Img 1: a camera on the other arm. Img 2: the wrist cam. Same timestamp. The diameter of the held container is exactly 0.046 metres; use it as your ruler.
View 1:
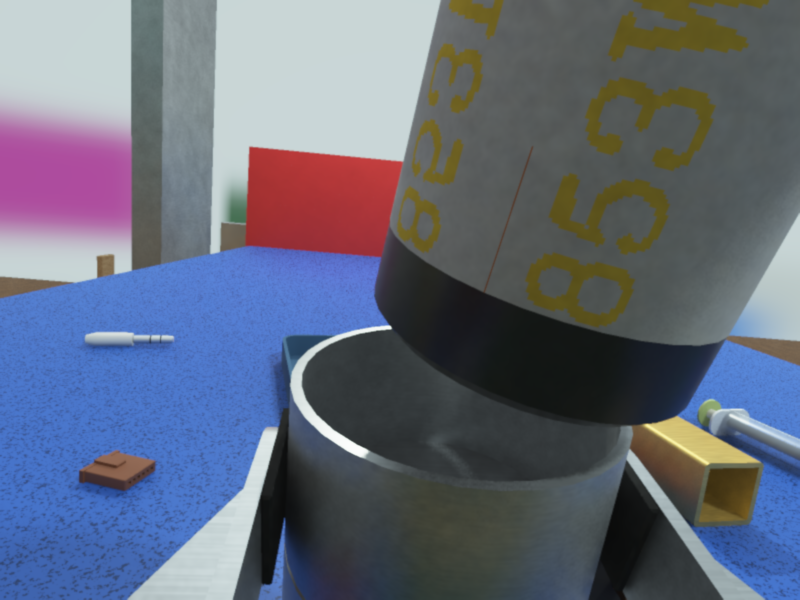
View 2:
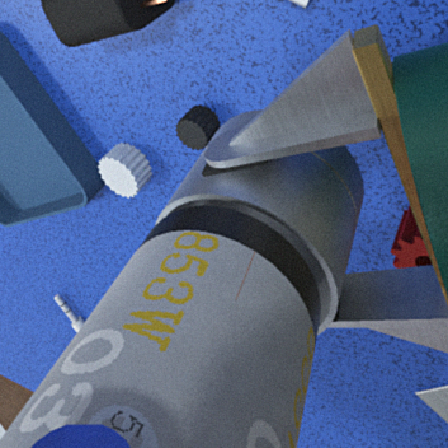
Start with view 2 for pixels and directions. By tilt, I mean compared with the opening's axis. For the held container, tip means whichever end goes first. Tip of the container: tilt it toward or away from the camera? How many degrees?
Toward, 10°
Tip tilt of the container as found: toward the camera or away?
As found, the tip is tilted 10° away from the camera.
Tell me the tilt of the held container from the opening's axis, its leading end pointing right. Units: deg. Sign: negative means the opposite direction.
-1
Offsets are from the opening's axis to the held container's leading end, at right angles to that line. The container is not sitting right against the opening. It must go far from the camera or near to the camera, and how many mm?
Far from the camera, by 8.7 mm.
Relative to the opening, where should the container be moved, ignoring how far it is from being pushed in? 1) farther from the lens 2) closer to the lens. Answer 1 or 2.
1
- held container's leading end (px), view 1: (520, 333)
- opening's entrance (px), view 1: (456, 382)
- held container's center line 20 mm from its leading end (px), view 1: (570, 204)
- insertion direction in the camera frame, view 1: [-0.10, 0.95, 0.29]
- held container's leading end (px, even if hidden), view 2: (227, 282)
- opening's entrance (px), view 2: (238, 272)
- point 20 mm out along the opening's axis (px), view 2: (210, 333)
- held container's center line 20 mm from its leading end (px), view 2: (201, 343)
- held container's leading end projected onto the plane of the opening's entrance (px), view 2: (242, 250)
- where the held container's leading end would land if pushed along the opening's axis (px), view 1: (509, 398)
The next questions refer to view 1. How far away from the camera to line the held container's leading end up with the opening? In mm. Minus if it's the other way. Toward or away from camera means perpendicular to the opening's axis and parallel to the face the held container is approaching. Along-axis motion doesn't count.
2.1
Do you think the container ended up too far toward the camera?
Yes
